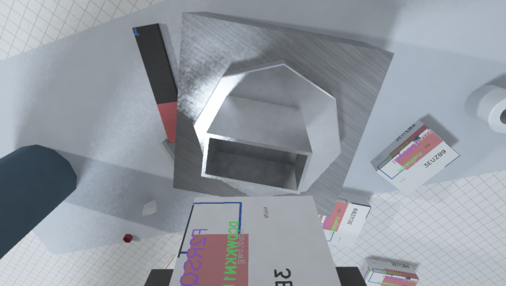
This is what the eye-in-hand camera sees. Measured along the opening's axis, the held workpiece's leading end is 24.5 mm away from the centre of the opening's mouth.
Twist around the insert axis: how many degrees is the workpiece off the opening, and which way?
10.5°, counterclockwise
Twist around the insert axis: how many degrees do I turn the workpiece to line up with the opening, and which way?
10.5°, clockwise
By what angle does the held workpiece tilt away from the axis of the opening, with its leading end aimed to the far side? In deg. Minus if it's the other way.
-0.3
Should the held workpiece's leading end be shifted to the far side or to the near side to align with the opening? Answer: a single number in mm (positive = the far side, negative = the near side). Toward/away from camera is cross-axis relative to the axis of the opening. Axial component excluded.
-8
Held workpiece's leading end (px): (253, 215)
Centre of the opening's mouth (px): (254, 165)
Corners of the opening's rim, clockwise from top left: (209, 137), (307, 155), (297, 190), (205, 174)
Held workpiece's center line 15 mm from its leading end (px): (254, 246)
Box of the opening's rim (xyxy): [205, 137, 307, 190]
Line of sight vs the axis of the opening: 30.8°
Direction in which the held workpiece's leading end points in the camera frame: [-0.01, -0.45, 0.89]
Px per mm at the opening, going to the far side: 1.9
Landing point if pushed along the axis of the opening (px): (257, 179)
